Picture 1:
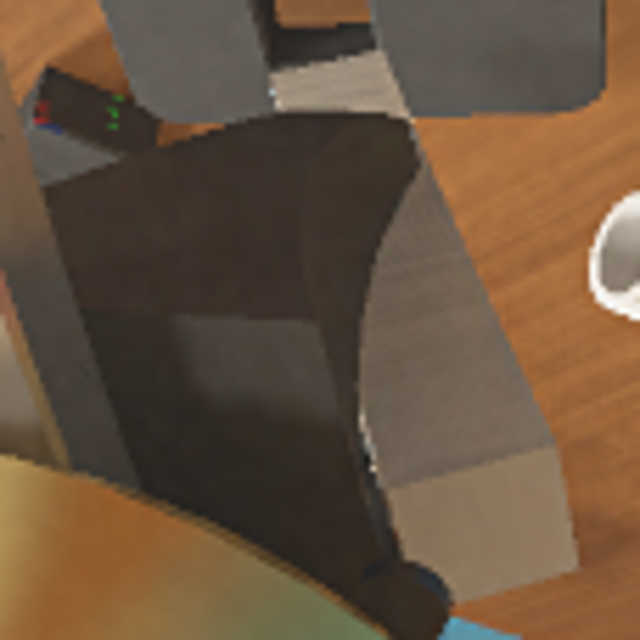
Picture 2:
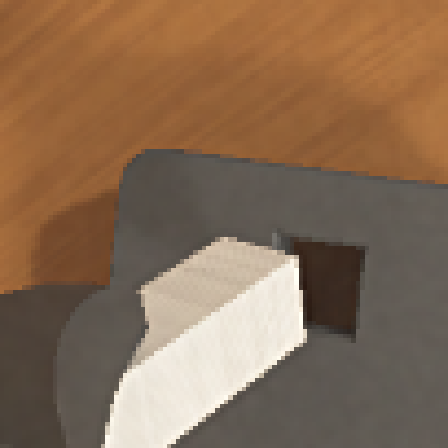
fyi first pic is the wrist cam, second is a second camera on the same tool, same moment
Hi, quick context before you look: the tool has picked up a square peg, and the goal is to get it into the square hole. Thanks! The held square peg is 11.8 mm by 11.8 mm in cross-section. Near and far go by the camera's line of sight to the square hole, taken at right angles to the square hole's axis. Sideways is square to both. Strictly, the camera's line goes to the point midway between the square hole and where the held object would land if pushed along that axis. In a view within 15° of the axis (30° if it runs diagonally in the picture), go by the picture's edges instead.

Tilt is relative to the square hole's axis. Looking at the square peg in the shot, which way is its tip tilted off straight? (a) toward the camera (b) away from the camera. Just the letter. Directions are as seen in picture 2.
a

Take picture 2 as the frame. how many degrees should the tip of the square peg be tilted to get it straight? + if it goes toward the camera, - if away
-25°

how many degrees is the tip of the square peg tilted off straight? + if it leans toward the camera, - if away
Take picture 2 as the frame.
+25°

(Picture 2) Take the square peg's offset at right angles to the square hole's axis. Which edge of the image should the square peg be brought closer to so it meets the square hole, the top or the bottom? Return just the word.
bottom

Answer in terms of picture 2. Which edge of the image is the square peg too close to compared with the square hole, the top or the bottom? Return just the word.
top

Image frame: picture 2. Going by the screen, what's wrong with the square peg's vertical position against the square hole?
It's high

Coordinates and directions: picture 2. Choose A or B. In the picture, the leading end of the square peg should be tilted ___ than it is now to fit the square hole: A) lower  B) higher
A

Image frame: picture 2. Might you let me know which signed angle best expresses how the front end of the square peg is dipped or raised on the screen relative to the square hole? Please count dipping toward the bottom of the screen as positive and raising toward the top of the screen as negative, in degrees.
-16°

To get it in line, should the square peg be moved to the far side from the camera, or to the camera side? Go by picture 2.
To the camera side, 2.7 mm.

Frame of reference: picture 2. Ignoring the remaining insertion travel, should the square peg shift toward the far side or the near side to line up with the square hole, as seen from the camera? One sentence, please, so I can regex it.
It should shift toward the near side.
